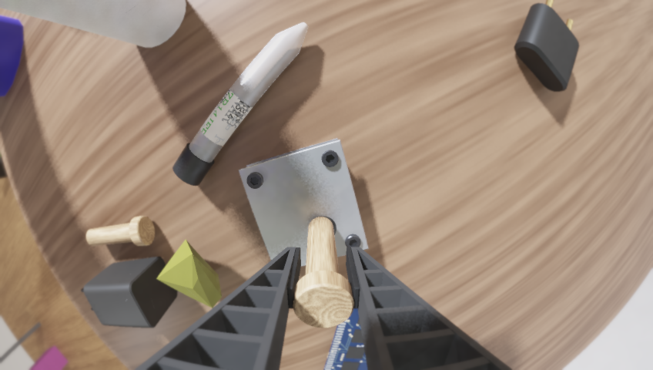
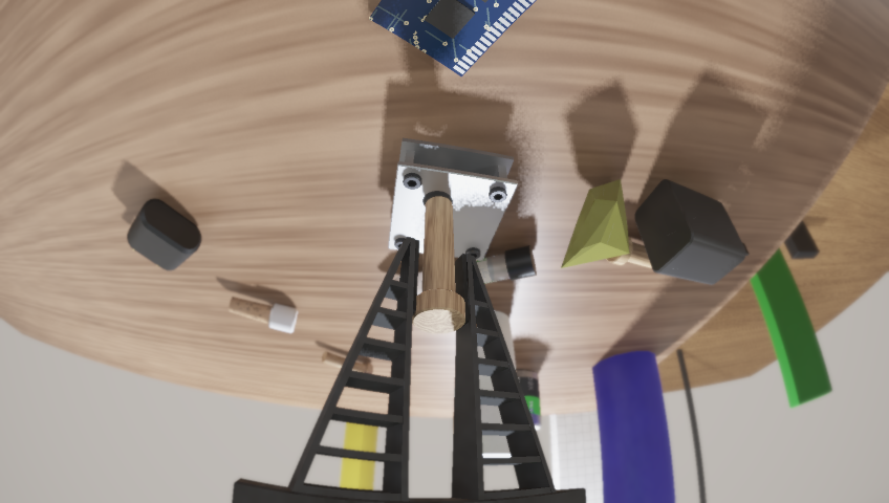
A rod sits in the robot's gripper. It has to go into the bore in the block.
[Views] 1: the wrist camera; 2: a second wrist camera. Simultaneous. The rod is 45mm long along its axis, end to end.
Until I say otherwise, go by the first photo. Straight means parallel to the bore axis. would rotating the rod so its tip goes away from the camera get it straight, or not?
yes
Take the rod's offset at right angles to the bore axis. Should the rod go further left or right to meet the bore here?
right
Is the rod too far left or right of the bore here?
left
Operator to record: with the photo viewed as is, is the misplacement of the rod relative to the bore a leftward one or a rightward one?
Leftward
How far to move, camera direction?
0.8 mm away from the camera.
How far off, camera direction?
0.8 mm too close to the camera.
